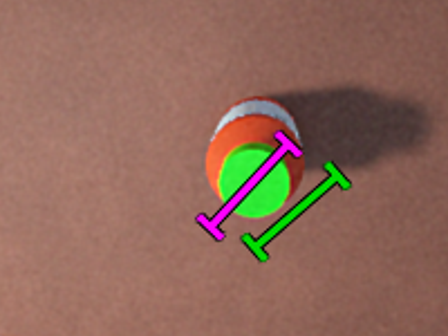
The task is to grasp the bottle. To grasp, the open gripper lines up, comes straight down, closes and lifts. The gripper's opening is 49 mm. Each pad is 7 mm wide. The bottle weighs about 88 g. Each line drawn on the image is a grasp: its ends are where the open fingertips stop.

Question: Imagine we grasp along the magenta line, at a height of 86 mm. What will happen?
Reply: It's held firmly, and lifts cleanly.
